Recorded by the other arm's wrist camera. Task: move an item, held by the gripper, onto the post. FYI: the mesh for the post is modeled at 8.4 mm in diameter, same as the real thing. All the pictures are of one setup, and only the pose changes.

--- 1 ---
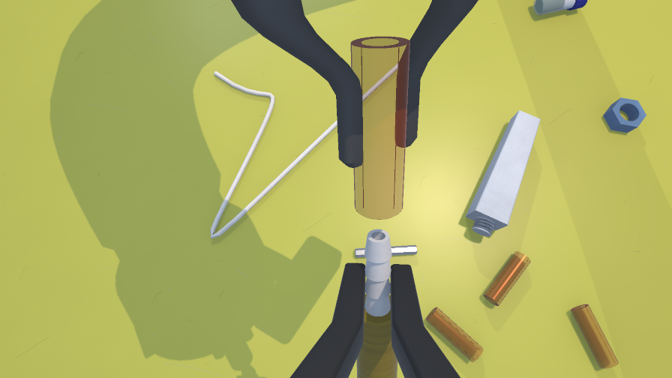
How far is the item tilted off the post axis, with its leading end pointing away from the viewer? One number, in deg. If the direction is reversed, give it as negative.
0
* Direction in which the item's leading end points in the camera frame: [0.04, 0.87, 0.49]

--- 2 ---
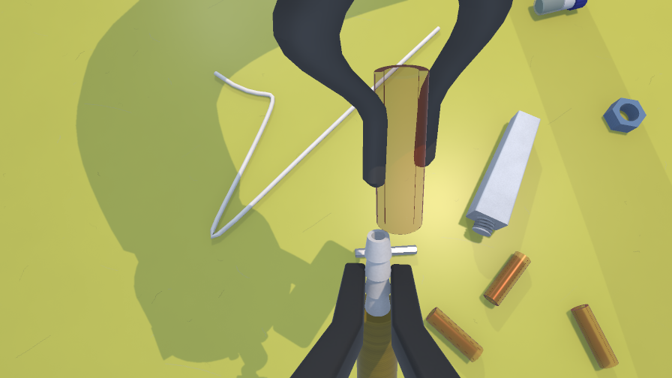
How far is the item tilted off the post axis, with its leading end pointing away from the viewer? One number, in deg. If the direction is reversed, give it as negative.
0
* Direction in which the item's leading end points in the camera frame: [0.06, 0.87, 0.49]

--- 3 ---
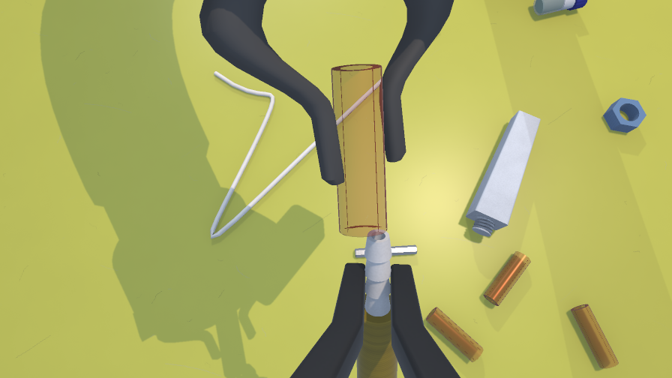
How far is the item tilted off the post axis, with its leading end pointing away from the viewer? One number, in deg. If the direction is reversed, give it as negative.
-21
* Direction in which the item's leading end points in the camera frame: [0.05, 0.99, 0.14]

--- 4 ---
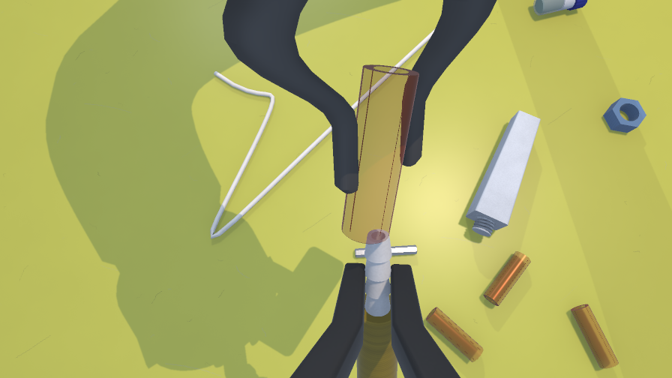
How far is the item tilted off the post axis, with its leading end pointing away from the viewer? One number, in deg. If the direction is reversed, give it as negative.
-7
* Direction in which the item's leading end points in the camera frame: [-0.11, 0.91, 0.40]

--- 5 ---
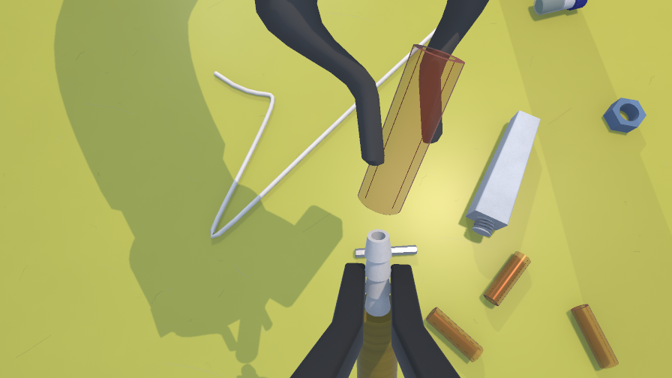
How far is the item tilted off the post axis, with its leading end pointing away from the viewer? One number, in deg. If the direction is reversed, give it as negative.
-3
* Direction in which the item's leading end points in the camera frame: [-0.29, 0.84, 0.45]

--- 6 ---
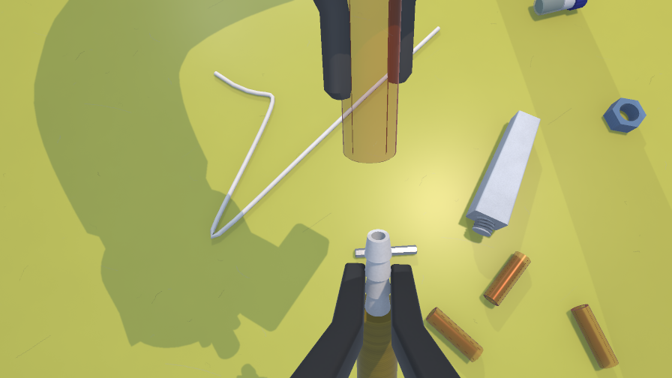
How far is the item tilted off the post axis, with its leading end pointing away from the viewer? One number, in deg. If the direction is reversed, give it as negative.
0
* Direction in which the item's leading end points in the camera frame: [0.03, 0.87, 0.50]

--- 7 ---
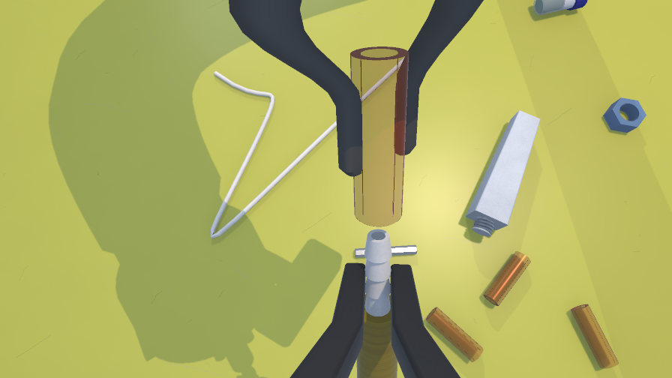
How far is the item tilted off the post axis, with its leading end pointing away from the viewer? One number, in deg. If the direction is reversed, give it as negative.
0
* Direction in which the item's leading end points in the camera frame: [0.04, 0.87, 0.50]

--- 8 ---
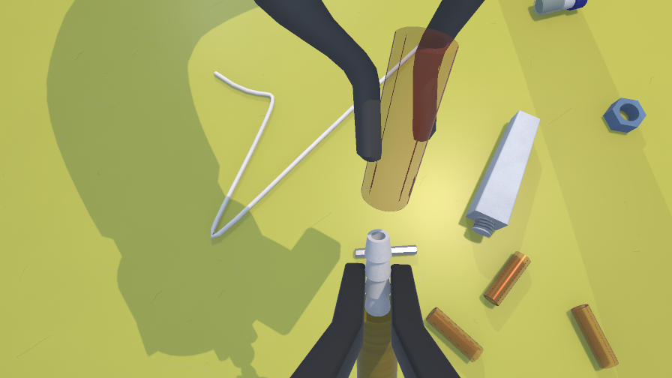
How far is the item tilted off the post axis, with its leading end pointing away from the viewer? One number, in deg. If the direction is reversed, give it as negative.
+11
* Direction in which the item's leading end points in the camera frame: [-0.12, 0.74, 0.66]
